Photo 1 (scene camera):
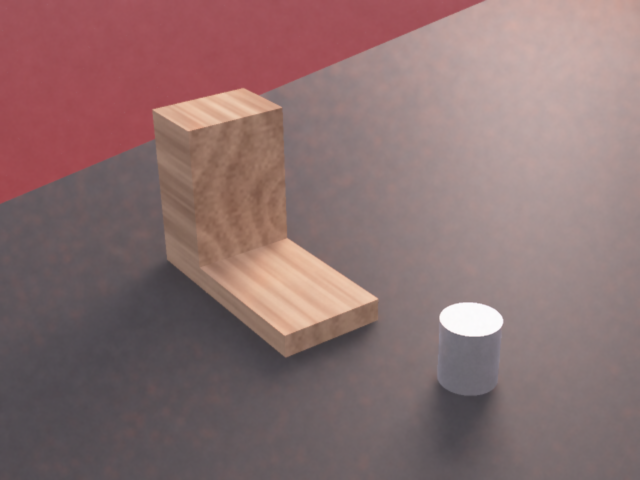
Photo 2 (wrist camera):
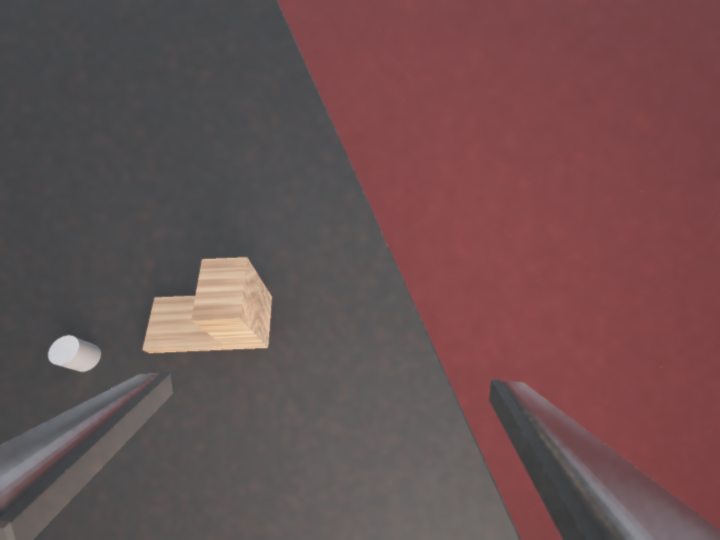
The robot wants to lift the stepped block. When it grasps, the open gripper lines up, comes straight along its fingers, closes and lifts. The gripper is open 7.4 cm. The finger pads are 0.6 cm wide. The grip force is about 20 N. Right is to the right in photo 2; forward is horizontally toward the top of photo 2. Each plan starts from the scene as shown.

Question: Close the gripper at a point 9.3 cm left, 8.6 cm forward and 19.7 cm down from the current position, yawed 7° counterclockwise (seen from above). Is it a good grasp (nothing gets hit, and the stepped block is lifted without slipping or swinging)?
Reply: Yes.

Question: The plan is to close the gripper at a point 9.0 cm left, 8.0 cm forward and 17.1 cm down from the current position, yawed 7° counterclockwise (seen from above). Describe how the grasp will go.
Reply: It's held firmly, and lifts cleanly.

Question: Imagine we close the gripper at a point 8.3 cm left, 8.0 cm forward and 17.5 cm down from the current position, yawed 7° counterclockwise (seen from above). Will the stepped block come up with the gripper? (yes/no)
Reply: yes

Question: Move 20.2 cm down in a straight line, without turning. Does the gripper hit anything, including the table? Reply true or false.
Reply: false

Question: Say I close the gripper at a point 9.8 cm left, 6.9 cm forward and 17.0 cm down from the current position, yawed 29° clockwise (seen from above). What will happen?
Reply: It slips out as the fingers close.
